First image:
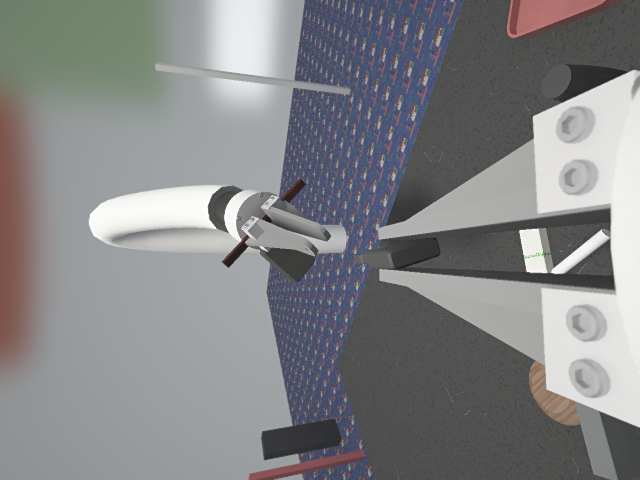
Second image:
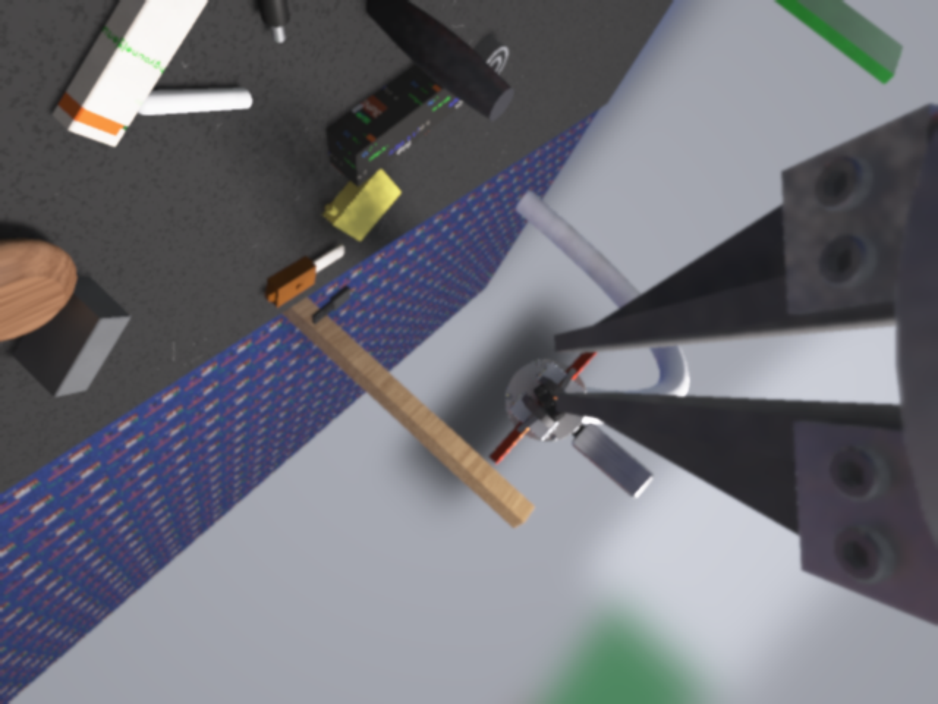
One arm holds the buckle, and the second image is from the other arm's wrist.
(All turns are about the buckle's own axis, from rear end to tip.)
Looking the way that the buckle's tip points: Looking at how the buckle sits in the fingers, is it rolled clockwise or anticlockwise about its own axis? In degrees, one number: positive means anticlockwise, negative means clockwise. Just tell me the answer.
14.9
